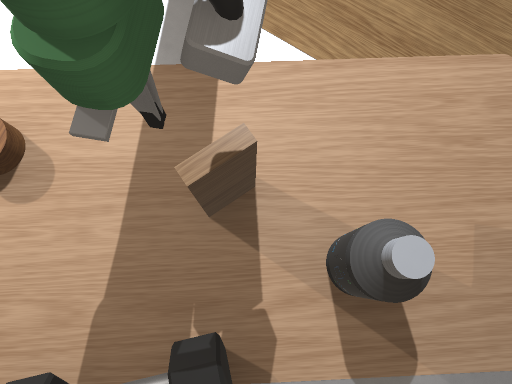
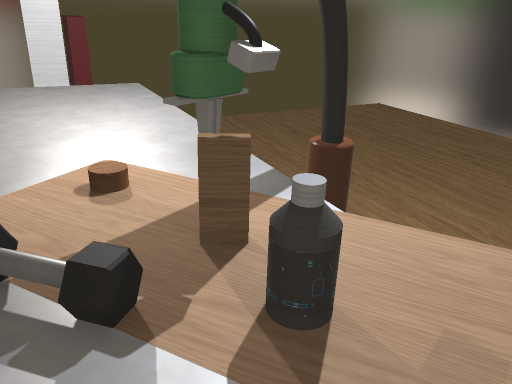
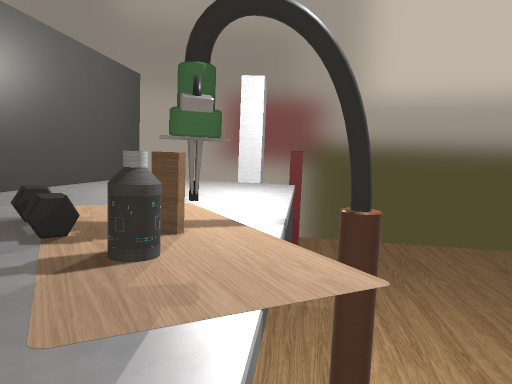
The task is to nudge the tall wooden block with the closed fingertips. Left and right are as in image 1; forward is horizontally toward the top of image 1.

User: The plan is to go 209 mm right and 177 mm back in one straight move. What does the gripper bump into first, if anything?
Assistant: The tall wooden block
